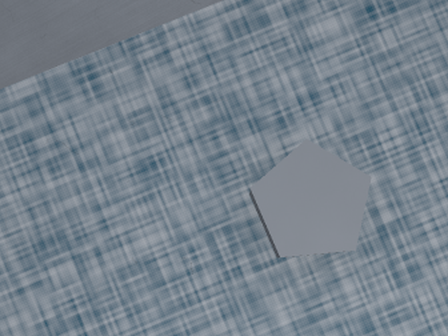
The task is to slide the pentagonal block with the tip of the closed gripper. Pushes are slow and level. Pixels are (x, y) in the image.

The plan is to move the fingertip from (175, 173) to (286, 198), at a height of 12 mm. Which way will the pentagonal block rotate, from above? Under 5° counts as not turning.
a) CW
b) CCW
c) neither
c
